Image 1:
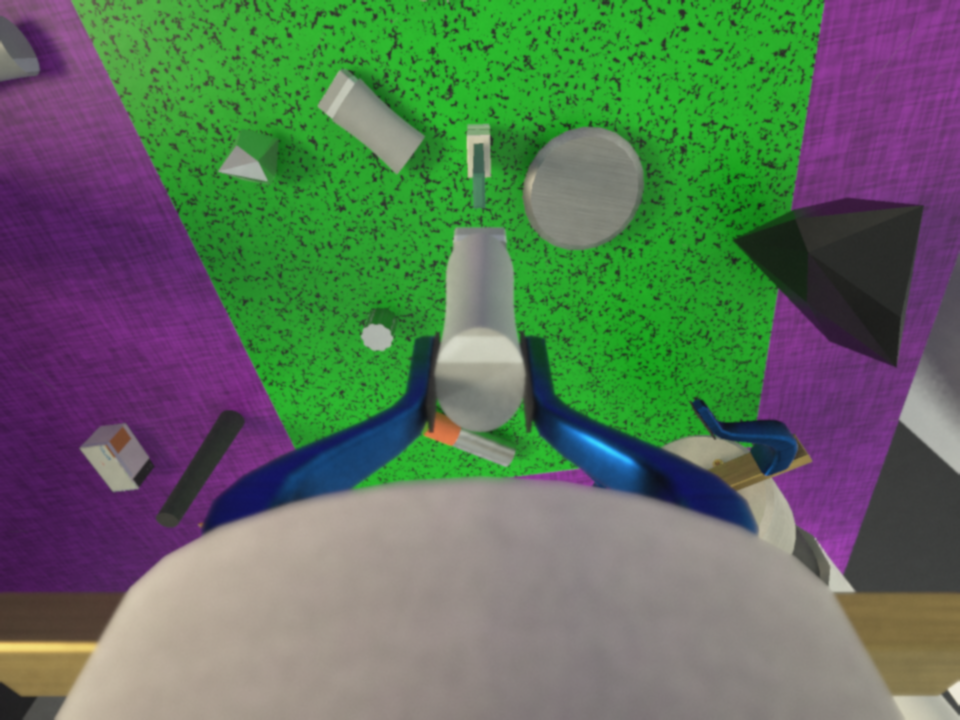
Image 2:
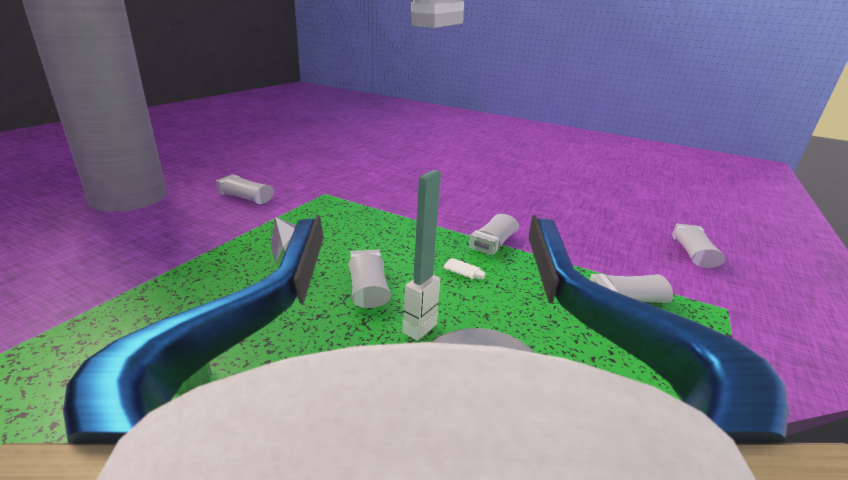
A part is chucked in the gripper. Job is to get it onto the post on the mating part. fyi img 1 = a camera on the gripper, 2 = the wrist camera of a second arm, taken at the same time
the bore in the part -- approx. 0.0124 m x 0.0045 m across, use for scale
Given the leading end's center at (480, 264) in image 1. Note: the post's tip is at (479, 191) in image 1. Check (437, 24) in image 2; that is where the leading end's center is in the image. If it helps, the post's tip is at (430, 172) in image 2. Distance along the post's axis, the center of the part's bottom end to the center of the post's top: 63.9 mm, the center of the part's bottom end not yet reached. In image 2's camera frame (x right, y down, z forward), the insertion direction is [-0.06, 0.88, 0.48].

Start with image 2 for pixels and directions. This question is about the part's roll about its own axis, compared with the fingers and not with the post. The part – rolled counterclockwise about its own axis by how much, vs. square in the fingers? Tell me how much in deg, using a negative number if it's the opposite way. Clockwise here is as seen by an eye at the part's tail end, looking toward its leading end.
0

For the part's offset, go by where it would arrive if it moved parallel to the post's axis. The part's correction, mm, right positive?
1.0 mm

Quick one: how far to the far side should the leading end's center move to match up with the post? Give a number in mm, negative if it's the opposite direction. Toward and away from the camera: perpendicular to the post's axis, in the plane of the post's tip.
1.5

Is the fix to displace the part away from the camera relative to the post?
Yes
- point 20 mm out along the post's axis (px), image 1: (479, 207)
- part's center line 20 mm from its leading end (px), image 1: (480, 305)
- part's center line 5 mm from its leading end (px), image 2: (438, 10)
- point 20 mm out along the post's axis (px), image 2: (433, 131)
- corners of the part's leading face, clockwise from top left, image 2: (410, 25), (440, 21), (463, 23), (435, 28)
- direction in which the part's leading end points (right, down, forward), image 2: [-0.01, 0.85, 0.53]
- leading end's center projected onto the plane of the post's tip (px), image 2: (428, 173)
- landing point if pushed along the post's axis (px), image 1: (479, 197)

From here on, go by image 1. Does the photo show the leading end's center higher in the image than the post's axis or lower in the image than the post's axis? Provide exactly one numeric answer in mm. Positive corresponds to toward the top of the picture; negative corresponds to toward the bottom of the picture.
-1.8

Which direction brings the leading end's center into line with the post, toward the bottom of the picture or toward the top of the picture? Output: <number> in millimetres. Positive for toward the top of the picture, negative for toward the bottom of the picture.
1.8
